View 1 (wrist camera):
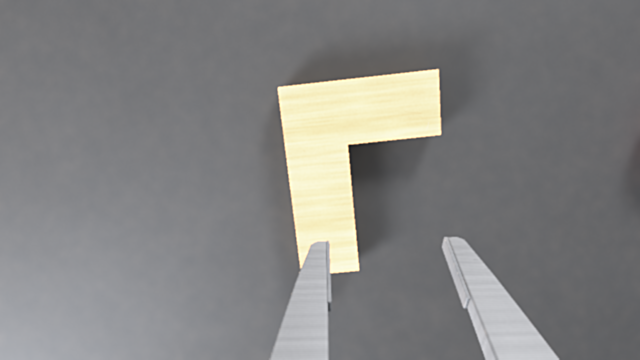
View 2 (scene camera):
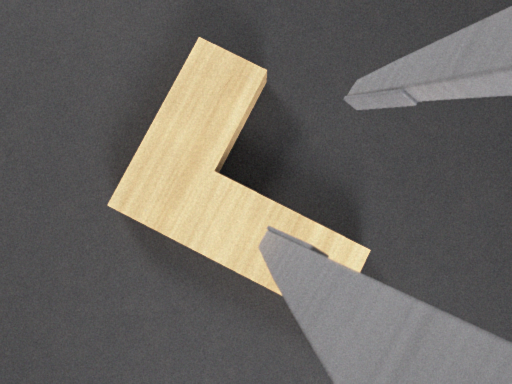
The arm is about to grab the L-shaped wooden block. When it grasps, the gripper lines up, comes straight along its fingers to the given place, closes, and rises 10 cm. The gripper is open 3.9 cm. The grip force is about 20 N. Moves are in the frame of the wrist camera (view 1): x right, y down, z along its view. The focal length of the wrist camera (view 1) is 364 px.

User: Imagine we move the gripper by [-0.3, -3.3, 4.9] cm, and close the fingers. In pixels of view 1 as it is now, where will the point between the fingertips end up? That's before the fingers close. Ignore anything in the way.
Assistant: [361, 157]

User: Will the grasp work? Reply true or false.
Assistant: false
